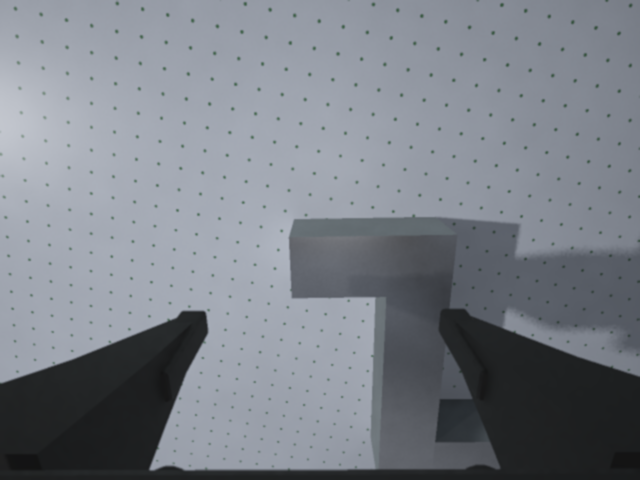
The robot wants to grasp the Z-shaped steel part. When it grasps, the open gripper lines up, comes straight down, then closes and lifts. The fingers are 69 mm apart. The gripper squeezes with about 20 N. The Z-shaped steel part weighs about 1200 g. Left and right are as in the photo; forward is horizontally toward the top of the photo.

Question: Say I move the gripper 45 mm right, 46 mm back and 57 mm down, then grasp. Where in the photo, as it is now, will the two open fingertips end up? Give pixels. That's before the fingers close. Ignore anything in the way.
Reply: (344, 343) and (483, 342)

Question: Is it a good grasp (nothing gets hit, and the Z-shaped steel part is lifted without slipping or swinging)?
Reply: Yes

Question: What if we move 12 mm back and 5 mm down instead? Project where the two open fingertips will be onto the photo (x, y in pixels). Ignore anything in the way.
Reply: (216, 346) and (430, 345)

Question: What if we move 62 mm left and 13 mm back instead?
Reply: (12, 358) and (233, 357)

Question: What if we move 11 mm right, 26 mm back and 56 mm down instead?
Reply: (272, 306) and (418, 305)

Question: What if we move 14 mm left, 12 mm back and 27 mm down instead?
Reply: (196, 312) and (376, 311)

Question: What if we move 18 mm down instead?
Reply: (223, 294) and (422, 293)
